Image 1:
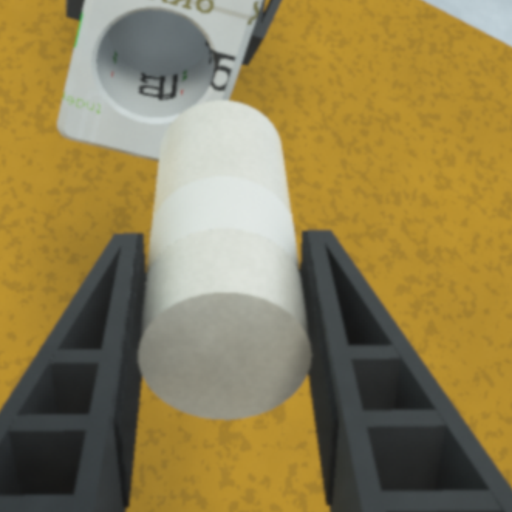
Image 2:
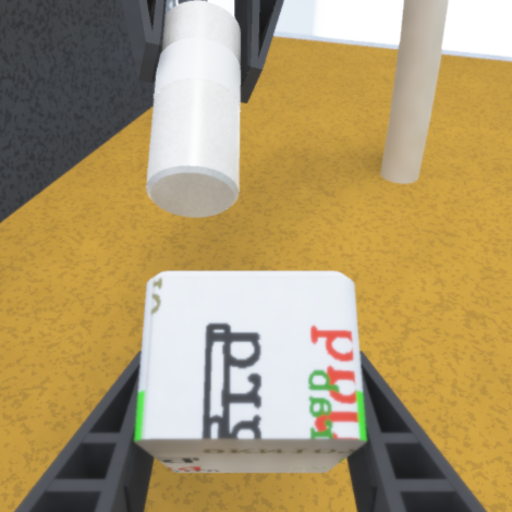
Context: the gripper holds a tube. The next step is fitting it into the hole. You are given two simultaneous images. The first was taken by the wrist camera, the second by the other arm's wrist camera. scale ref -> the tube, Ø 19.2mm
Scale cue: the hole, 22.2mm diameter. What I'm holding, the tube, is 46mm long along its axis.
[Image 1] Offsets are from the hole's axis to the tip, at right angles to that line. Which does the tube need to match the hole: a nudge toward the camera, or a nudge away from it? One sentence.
It needs a nudge toward the camera.
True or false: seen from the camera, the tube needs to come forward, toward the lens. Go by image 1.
True
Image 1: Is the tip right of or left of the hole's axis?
Right
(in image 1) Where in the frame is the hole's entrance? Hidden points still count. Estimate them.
(154, 67)
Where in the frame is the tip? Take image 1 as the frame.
(221, 151)
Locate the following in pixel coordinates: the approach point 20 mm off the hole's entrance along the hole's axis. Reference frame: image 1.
(148, 116)
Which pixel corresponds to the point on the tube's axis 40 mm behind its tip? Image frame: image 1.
(224, 324)
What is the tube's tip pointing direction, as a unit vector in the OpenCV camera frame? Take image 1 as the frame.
[0.01, -0.50, 0.87]
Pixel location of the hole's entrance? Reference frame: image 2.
(250, 328)
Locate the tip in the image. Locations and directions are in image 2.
(192, 196)
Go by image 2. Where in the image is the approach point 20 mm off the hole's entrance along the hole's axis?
(250, 235)
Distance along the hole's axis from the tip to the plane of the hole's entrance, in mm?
28 mm
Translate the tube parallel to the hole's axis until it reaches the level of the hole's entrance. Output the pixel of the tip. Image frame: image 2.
(186, 325)
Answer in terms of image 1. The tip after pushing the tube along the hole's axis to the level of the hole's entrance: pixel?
(218, 77)
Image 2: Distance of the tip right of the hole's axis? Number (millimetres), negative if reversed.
-12
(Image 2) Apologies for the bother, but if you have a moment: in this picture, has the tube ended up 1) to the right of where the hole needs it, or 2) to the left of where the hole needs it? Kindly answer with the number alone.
2
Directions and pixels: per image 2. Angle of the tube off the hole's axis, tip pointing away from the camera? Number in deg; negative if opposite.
-0.6
